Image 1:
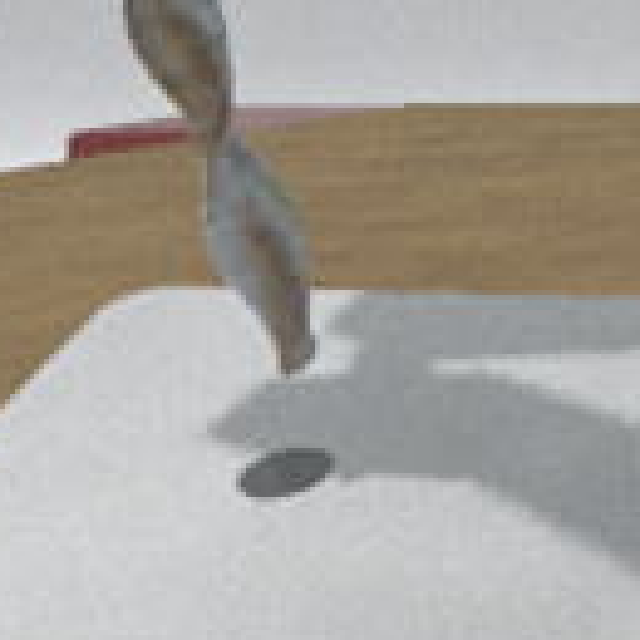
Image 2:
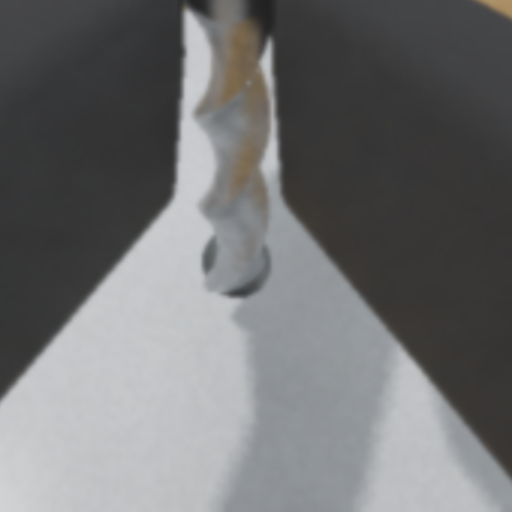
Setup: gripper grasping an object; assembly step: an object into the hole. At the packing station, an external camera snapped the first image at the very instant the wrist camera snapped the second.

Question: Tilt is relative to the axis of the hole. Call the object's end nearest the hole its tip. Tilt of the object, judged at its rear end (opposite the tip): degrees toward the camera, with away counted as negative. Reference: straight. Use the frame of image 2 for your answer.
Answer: -7°
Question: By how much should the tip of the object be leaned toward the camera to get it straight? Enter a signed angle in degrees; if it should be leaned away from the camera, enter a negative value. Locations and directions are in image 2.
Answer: -7°
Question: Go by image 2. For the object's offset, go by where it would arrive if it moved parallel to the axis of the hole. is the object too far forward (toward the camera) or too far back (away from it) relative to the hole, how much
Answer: too far forward, 4 mm
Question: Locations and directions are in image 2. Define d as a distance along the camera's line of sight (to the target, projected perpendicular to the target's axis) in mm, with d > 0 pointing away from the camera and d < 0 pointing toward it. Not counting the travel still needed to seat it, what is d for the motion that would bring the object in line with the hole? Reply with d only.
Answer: 4
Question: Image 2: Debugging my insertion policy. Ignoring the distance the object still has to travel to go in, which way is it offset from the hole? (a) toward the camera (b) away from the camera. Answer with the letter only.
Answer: a
